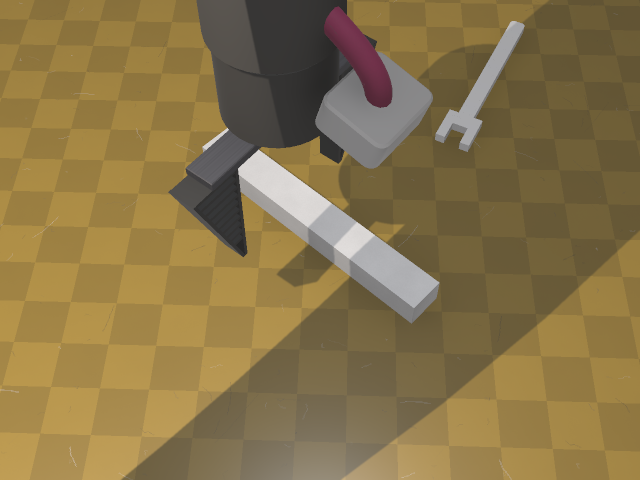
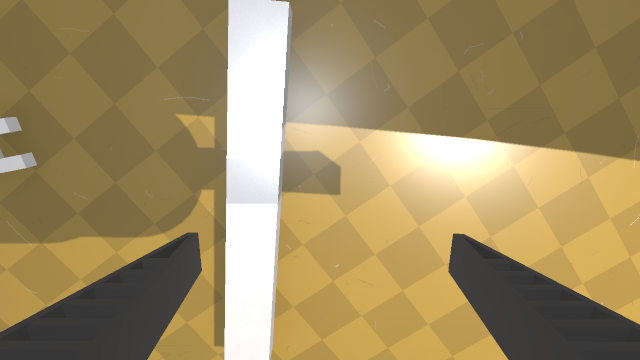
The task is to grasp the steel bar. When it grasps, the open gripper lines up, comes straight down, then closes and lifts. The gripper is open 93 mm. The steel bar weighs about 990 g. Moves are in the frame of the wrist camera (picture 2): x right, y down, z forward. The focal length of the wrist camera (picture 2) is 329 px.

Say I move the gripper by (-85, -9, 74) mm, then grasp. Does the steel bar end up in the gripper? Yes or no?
No

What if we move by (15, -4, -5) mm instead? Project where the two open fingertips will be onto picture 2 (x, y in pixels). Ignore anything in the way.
(237, 243) and (498, 244)

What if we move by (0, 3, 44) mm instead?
(231, 238) and (416, 239)
